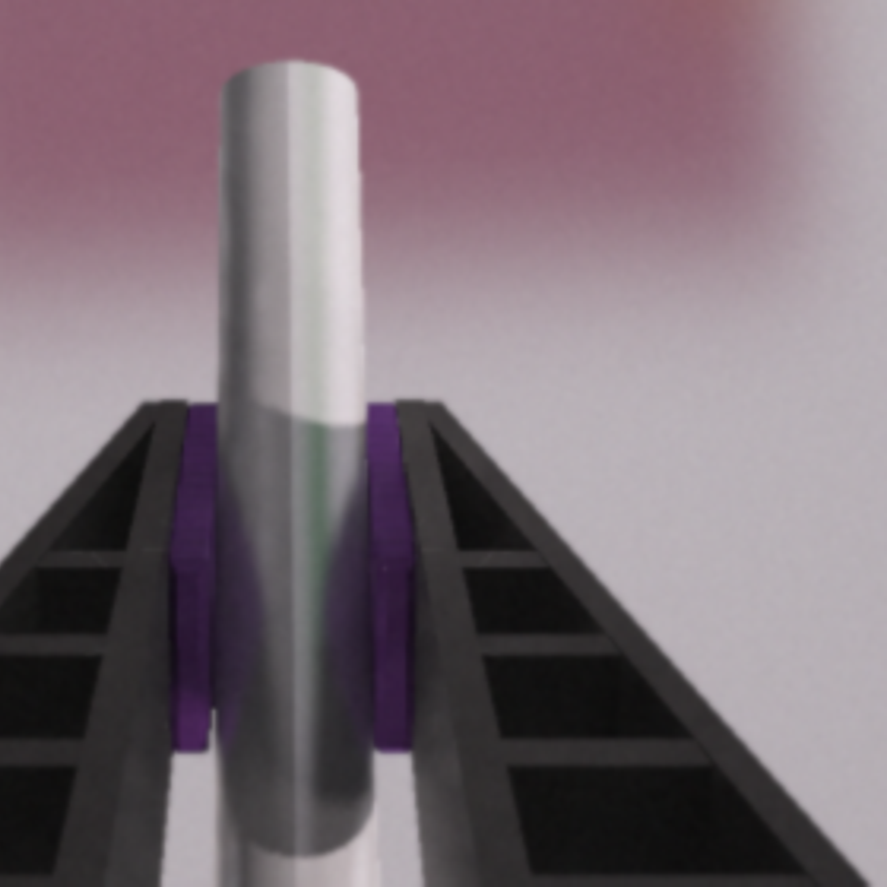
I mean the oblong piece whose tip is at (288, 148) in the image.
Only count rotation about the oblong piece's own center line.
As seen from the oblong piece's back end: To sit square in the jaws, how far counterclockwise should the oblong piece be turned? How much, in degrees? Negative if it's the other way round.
0
